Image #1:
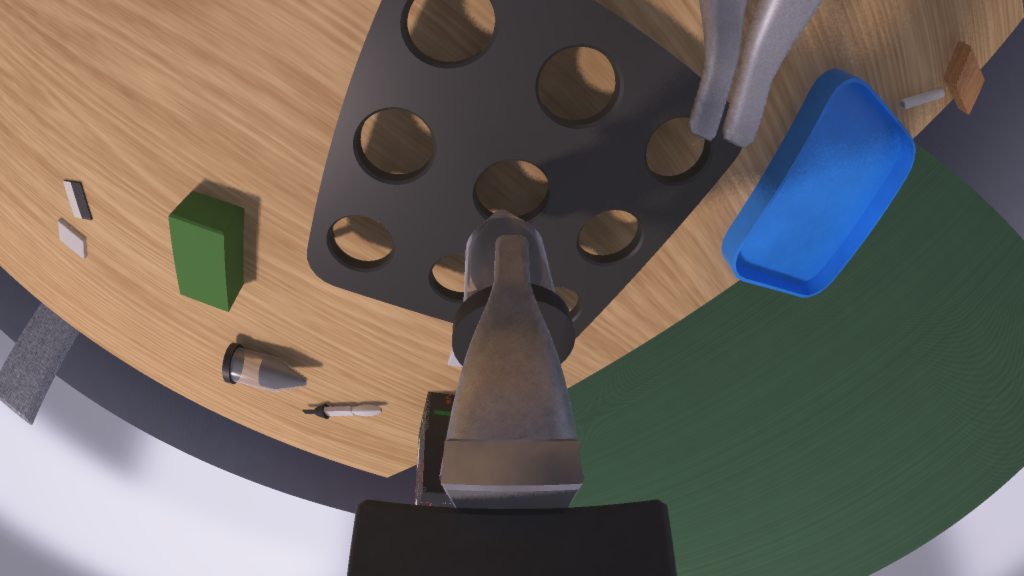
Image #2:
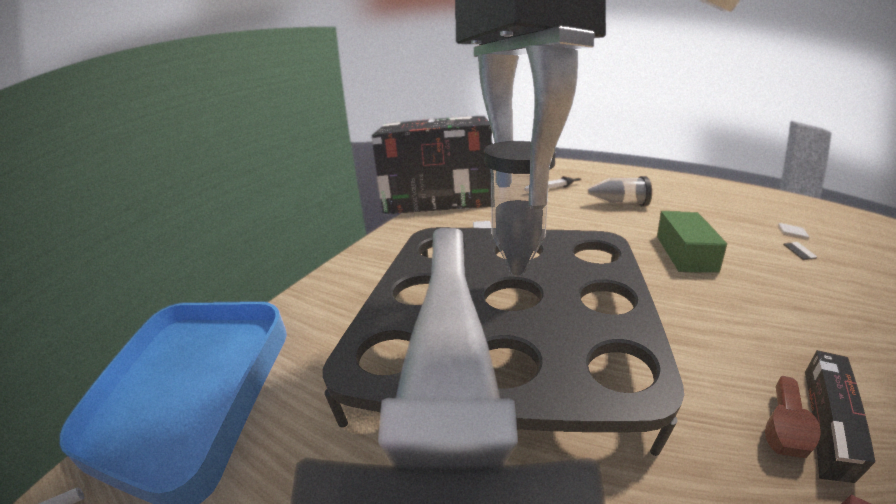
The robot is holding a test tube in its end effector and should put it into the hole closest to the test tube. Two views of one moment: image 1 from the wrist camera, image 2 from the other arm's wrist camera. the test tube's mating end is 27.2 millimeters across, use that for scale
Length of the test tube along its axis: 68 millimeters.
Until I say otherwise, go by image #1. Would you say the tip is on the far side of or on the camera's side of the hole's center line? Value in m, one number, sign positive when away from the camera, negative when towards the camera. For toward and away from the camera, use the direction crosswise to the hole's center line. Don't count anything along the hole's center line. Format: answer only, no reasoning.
0.0052
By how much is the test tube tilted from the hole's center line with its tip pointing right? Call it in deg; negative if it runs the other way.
-0.6
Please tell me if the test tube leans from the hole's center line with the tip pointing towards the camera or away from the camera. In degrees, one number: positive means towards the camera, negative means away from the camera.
-3.7
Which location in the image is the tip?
(501, 216)
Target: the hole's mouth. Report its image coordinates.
(513, 195)
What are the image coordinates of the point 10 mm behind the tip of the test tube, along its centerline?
(502, 229)
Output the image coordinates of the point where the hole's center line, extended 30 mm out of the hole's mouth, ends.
(518, 238)
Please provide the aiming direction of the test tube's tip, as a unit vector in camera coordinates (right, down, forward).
[-0.07, -0.64, 0.76]
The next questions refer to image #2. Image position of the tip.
(517, 273)
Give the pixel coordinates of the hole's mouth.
(512, 292)
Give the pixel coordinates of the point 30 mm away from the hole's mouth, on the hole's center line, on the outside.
(513, 241)
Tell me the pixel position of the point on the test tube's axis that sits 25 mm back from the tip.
(518, 232)
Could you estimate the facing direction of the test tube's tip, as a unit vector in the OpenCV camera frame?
[0.07, 0.86, 0.51]
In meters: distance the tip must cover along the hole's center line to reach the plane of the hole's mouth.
0.0074 m
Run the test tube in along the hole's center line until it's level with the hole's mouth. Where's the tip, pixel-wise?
(517, 285)
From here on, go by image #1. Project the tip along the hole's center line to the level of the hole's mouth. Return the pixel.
(500, 207)
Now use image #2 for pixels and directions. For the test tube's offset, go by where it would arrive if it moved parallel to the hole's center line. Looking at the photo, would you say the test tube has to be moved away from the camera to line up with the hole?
No
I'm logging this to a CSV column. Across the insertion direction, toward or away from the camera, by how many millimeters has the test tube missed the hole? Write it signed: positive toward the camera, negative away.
-7.2
